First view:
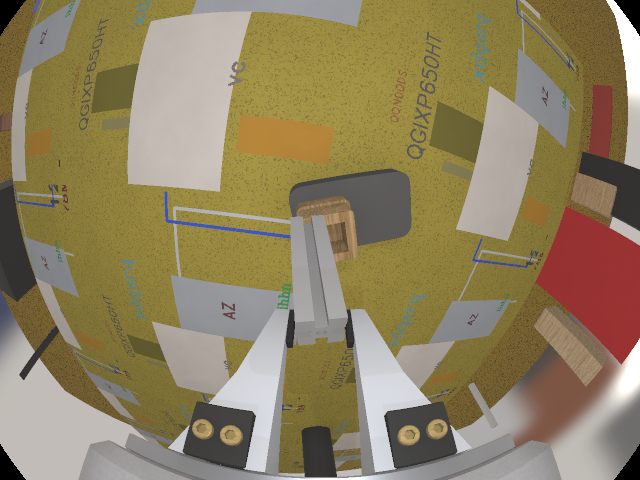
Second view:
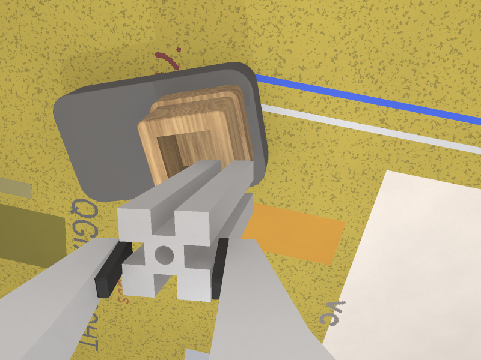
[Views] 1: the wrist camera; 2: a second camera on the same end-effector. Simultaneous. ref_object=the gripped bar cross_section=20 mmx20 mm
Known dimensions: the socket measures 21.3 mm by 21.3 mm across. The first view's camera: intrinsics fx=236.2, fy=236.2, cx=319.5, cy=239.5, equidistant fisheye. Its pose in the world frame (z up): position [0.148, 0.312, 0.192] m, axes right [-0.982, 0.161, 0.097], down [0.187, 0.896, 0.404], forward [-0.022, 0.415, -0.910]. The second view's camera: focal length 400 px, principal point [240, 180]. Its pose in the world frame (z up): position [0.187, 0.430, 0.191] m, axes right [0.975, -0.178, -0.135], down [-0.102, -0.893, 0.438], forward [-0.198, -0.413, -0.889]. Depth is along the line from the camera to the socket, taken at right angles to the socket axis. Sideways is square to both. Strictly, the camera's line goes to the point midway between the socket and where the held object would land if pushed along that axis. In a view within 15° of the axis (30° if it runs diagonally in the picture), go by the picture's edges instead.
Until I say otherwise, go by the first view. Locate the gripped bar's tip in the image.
[307, 229]
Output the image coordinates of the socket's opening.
[330, 240]
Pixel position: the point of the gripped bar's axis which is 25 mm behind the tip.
[311, 257]
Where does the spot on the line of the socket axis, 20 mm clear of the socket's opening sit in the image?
[335, 254]
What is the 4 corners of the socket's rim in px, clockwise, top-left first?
[311, 228], [344, 221], [348, 251], [317, 257]
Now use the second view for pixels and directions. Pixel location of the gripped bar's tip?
[227, 185]
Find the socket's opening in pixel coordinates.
[189, 159]
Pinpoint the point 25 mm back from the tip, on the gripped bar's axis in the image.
[212, 202]
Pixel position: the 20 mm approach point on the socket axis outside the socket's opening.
[174, 182]
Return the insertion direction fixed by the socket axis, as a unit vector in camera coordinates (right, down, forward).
[0.13, -0.44, 0.89]
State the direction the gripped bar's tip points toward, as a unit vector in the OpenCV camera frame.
[0.16, -0.20, 0.97]
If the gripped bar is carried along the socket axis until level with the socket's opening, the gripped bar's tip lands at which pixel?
[228, 182]
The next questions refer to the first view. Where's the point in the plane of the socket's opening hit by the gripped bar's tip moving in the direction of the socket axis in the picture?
[307, 227]
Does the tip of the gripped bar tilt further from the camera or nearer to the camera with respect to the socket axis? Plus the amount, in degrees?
Nearer, 15 degrees
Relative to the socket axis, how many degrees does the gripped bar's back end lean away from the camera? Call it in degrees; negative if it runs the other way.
15
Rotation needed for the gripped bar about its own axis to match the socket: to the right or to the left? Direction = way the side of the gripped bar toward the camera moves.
Left
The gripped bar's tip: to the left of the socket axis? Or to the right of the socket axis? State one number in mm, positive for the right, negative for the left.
-12.7
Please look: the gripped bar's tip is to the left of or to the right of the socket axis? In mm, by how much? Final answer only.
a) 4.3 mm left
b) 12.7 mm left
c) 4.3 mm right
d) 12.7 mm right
b
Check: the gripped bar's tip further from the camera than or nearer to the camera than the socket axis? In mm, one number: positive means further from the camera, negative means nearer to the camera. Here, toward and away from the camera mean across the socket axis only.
-12.2
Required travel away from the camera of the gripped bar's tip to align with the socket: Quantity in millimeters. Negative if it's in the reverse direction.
12.2
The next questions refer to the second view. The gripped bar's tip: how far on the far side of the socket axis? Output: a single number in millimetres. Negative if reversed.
1.5
